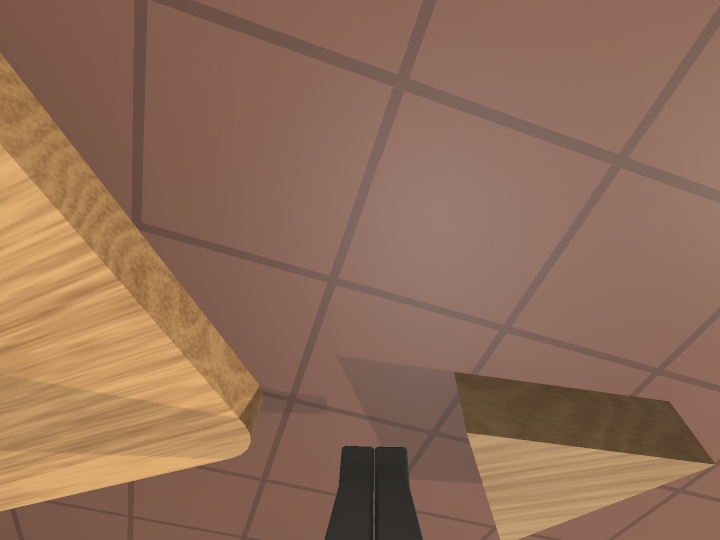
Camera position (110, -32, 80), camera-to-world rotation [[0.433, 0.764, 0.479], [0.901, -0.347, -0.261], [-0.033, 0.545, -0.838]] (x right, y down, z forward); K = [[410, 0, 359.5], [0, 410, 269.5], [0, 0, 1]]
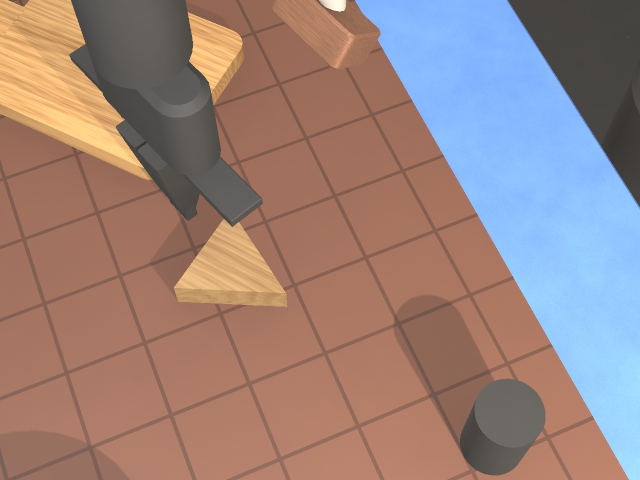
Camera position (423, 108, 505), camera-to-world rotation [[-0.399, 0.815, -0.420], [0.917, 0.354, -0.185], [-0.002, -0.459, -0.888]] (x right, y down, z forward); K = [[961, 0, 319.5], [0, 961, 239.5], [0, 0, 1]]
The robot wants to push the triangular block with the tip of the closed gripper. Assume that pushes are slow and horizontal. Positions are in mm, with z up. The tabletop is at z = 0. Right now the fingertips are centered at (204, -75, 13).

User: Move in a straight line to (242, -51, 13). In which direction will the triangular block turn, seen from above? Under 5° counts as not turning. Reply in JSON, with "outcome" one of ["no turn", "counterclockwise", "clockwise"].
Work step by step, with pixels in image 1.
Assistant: The push goes from (374, 453) to (502, 504).
In image 1, it goes mostly right.
The center of mass is at (545, 453). Projected to the push's height, it's at (550, 465).
The push's line passes below the center of mass.
Pushing right, below the center of mass, turns it counterclockwise.
Answer: {"outcome": "counterclockwise"}

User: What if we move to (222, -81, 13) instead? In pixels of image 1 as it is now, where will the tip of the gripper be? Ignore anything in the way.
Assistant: (382, 491)
